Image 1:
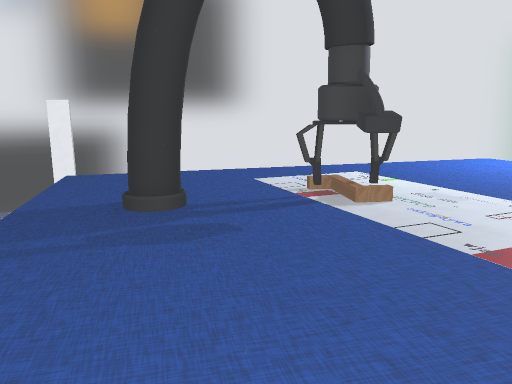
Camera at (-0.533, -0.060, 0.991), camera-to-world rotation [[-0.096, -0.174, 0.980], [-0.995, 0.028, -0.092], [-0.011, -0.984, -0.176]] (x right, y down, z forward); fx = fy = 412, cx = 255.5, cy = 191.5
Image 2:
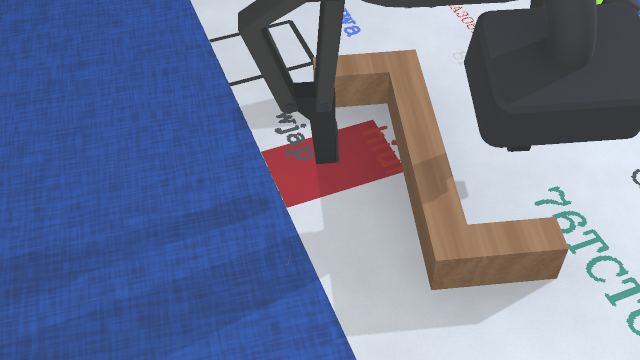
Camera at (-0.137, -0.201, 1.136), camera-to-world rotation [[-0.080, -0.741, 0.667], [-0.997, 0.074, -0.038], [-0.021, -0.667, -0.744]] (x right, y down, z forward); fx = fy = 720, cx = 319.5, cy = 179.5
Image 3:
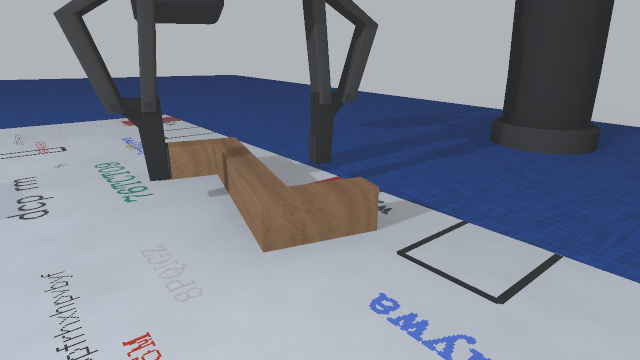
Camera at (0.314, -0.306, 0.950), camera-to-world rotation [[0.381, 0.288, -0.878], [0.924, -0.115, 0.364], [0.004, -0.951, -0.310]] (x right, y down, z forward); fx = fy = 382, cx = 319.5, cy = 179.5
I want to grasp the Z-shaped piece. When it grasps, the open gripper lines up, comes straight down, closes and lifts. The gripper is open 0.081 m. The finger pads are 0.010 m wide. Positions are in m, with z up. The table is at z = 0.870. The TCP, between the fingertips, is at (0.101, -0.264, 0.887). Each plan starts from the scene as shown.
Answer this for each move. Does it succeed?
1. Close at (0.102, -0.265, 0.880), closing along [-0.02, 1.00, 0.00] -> Yes.
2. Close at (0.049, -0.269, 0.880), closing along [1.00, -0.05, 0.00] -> No.
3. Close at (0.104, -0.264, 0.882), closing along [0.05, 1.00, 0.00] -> Yes.
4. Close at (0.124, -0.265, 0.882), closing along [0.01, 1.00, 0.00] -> Yes.
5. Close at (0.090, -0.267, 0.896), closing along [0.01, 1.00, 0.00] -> No.
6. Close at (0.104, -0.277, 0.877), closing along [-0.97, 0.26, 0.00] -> No.
